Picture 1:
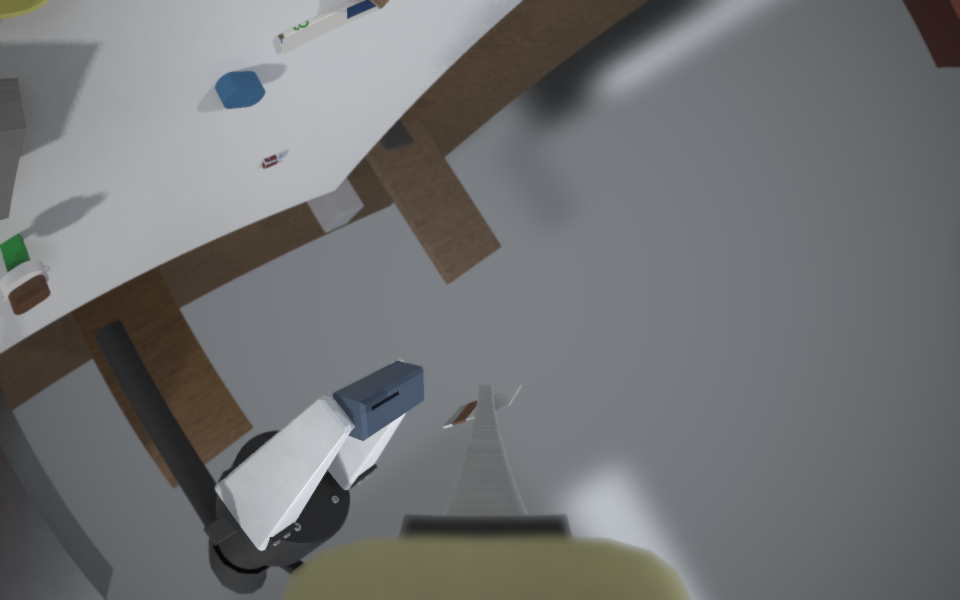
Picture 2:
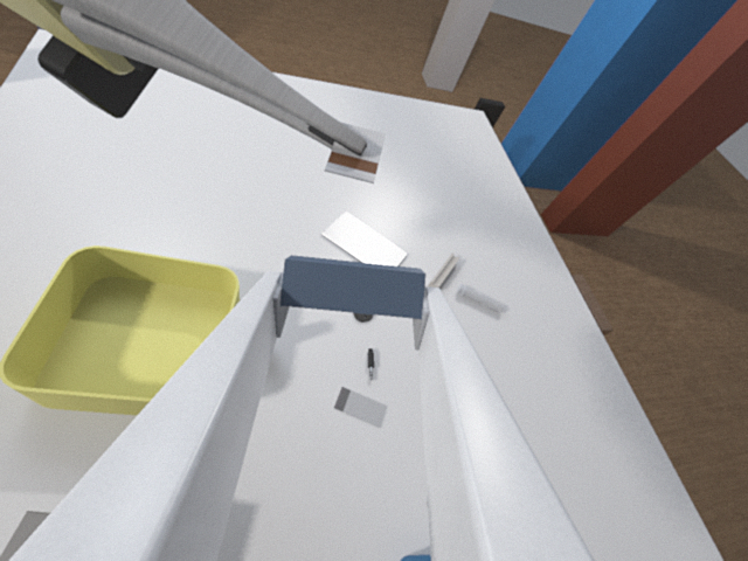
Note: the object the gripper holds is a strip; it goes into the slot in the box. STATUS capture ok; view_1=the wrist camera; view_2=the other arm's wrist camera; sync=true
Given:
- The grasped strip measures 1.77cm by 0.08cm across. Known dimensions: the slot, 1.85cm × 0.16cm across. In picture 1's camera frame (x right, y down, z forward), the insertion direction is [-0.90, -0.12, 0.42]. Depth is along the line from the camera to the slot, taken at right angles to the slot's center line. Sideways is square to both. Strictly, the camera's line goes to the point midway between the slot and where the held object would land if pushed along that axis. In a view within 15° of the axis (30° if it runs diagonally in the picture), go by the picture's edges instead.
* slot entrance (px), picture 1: x=386, y=400
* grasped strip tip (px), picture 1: x=452, y=416
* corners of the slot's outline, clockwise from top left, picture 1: x=372, y=407, x=399, y=390, x=399, y=394, x=372, y=410
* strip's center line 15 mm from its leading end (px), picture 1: x=485, y=405
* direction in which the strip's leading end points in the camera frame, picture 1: [-0.83, 0.40, 0.38]
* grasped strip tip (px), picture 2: x=349, y=176
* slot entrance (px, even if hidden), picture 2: x=334, y=262
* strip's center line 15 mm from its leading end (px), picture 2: x=357, y=149
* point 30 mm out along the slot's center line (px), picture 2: x=343, y=176
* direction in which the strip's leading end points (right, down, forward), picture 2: [-0.16, 0.83, -0.53]
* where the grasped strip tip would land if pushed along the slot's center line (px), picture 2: x=340, y=262
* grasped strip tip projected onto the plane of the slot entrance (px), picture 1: x=389, y=399
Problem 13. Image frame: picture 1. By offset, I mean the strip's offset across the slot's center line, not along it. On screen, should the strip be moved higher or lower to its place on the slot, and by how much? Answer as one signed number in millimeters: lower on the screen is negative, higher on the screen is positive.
-0.9 mm
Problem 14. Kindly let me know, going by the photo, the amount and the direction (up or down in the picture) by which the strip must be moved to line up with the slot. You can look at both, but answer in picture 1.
Down, 0.9 mm
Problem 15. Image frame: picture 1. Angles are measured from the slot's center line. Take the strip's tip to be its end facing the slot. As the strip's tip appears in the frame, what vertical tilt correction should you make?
Tip tilted up
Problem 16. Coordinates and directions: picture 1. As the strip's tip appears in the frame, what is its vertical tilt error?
Tip tilted down
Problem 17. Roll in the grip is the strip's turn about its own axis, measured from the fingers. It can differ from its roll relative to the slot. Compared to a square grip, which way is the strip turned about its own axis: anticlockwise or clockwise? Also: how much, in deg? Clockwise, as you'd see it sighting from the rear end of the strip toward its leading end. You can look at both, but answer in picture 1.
anticlockwise, 1°
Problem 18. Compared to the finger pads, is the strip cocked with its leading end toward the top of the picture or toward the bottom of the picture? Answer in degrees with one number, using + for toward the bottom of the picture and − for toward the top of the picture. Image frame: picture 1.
+28
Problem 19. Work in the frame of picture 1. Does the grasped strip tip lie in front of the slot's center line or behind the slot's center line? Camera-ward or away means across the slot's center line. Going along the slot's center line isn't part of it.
behind
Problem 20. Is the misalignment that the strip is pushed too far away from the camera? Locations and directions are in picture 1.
Yes
